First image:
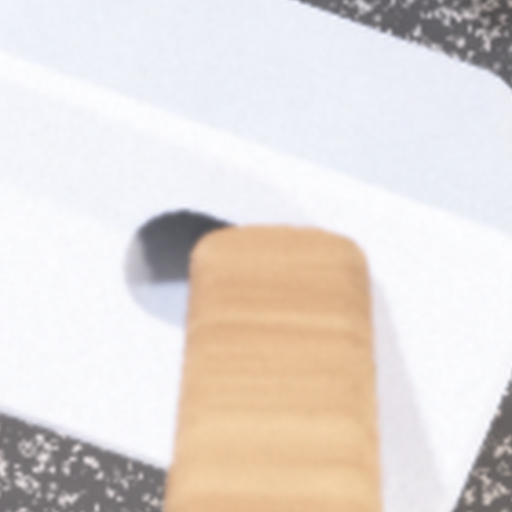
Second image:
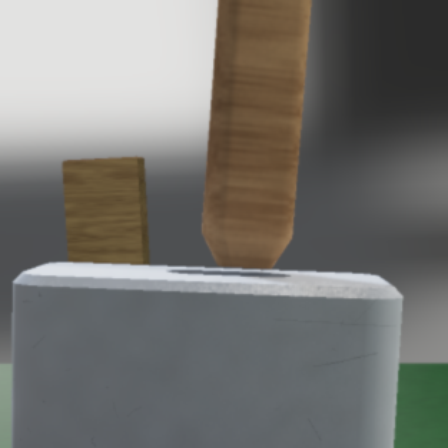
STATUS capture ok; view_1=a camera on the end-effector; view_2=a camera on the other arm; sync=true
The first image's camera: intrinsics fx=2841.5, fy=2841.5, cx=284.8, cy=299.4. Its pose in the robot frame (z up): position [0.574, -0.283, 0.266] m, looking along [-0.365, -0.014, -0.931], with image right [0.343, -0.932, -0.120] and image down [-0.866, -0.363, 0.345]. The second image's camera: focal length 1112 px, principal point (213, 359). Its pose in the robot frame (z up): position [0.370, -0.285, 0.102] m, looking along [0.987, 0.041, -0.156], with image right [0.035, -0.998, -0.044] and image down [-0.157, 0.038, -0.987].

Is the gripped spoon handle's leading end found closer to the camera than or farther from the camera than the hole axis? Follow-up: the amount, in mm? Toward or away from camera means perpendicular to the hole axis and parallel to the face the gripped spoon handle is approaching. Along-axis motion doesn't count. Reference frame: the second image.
4.1 mm farther

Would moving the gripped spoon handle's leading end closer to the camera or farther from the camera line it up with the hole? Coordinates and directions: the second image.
closer

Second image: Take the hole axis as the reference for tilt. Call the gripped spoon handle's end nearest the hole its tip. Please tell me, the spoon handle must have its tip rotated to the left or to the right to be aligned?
To the right.

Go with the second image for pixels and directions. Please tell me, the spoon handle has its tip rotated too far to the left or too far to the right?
Too far to the left.

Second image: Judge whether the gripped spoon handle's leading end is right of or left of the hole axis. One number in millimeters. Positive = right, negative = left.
1.9

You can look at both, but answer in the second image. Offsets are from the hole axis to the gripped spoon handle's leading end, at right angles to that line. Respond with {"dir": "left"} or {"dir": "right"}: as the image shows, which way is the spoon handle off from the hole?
{"dir": "right"}

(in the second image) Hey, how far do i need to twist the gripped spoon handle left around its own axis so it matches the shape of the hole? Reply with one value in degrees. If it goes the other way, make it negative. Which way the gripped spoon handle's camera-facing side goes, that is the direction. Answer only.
18.6

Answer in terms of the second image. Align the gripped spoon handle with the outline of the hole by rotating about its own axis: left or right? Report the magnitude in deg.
18.6° left

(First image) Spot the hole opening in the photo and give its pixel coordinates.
(233, 286)

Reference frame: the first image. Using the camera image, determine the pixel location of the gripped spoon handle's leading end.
(281, 243)

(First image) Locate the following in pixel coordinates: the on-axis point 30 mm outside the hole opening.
(201, 477)

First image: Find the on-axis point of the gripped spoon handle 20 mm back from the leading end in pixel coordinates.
(278, 363)

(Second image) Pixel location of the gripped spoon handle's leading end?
(244, 267)

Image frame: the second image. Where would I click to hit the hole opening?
(228, 273)

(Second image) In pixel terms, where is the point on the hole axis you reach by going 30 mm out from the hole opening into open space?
(238, 17)

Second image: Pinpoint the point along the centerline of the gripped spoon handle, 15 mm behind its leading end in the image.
(253, 145)

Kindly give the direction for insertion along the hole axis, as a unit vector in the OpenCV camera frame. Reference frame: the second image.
[-0.04, 0.99, 0.15]

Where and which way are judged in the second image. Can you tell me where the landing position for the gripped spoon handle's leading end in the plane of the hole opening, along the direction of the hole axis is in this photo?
(244, 271)

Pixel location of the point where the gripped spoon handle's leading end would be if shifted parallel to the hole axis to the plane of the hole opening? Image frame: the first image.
(281, 241)
